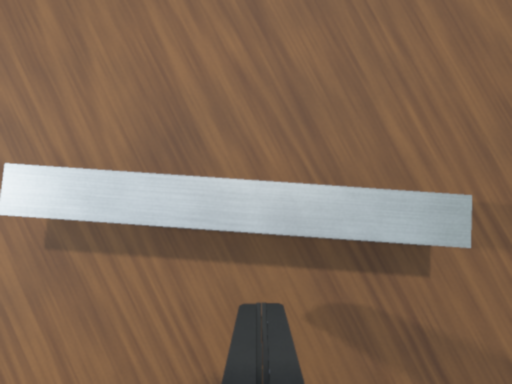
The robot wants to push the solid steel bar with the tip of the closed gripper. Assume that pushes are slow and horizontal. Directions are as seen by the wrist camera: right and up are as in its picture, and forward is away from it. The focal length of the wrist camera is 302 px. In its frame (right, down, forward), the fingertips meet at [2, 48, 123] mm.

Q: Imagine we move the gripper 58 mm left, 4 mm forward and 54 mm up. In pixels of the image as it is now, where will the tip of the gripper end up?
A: [122, 178]

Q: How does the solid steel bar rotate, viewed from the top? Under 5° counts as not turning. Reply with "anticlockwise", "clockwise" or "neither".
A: clockwise
